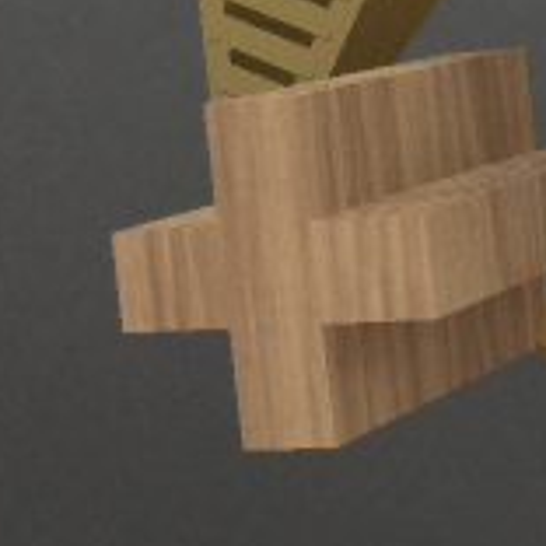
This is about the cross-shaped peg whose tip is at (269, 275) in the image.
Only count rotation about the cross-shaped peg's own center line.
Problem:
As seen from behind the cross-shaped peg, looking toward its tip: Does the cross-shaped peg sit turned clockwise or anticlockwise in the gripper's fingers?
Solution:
Clockwise
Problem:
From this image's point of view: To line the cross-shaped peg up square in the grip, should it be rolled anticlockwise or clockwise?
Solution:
Clockwise
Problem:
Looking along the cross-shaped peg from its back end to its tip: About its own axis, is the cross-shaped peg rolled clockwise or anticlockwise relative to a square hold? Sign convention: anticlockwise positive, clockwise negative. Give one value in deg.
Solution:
-26
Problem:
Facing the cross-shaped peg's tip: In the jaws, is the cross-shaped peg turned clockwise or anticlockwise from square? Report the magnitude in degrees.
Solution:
Anticlockwise, 26°
